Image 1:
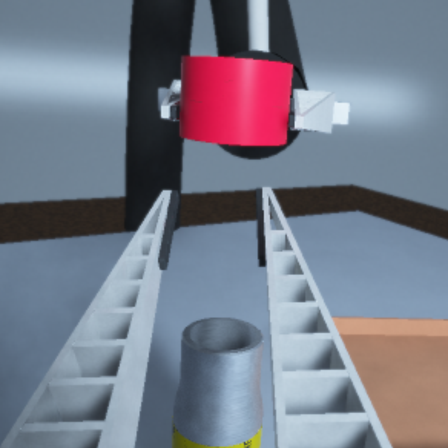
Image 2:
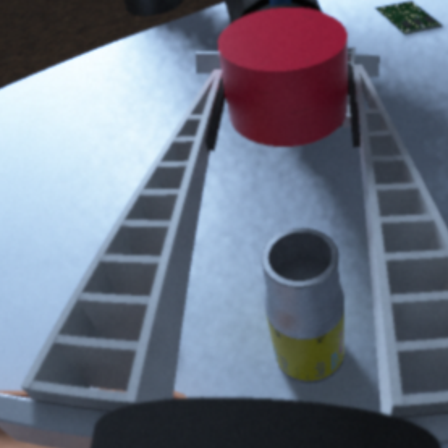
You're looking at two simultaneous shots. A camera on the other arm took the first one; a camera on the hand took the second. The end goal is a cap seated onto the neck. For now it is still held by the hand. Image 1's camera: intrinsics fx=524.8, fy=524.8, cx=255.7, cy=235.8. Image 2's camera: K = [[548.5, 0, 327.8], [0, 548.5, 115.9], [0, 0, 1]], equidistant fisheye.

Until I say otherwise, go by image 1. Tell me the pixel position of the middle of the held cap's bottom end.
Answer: (233,139)
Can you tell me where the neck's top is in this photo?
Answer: (222,334)
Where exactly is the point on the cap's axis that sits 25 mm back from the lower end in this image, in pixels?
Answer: (237,68)
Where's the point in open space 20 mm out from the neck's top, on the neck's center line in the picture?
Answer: (225,288)
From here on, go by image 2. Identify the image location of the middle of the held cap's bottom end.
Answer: (288,109)
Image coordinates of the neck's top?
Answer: (299,255)
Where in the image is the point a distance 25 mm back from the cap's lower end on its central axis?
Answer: (283,43)
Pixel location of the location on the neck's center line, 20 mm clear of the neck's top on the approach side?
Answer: (296,225)
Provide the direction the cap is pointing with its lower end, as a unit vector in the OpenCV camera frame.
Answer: [0.02, 0.80, 0.61]
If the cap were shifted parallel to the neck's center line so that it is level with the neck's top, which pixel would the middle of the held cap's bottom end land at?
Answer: (301,257)
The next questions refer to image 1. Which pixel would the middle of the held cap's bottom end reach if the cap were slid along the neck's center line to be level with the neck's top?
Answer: (221,332)
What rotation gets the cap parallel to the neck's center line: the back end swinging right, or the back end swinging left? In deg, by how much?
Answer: 0°
